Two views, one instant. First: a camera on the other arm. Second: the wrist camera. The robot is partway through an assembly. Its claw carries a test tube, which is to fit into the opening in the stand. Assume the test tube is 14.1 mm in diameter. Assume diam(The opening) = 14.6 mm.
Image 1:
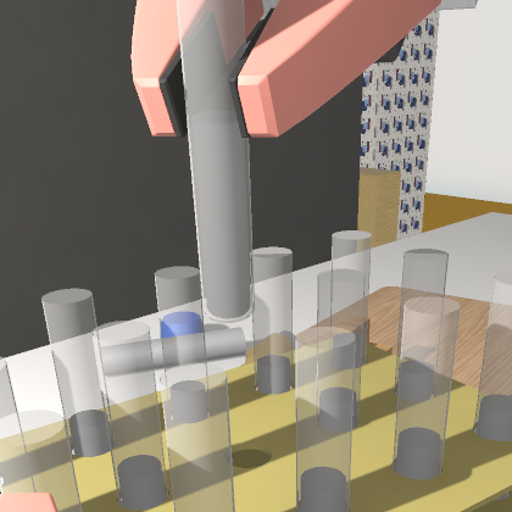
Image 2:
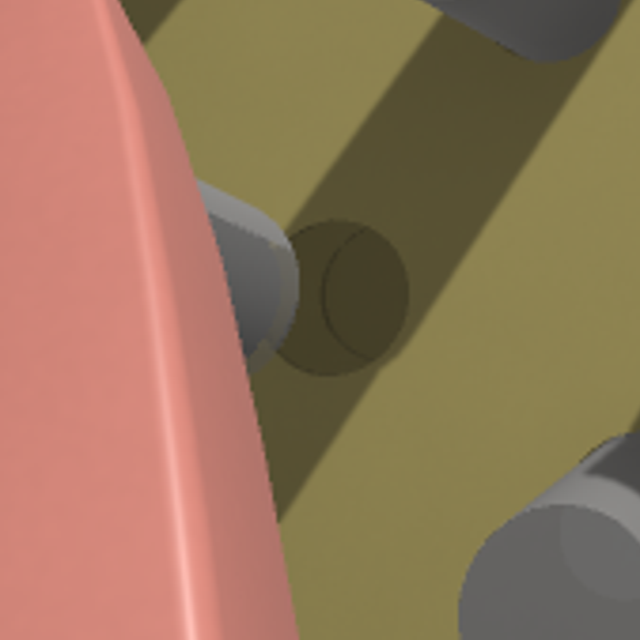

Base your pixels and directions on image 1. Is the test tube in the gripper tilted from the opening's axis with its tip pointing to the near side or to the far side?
Far side
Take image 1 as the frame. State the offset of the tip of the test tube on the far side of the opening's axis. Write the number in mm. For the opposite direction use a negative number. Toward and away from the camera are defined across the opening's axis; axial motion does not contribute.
0.2
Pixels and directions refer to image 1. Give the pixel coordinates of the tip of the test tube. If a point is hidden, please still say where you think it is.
(229, 311)
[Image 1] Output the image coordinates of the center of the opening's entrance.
(248, 455)
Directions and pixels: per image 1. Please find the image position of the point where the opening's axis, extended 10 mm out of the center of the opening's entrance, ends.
(246, 426)
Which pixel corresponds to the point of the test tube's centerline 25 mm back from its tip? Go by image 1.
(223, 222)
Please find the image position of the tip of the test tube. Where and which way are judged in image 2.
(209, 297)
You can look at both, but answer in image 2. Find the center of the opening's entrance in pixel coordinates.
(333, 297)
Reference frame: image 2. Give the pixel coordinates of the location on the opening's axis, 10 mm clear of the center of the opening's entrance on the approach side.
(304, 300)
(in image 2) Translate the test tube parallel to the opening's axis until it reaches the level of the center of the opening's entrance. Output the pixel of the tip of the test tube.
(366, 284)
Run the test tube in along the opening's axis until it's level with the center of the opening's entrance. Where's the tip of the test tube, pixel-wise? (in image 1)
(237, 455)
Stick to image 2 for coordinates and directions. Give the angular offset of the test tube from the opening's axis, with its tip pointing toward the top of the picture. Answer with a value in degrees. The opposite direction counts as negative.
-9
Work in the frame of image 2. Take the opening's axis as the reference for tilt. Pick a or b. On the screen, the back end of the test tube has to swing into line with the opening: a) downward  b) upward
a
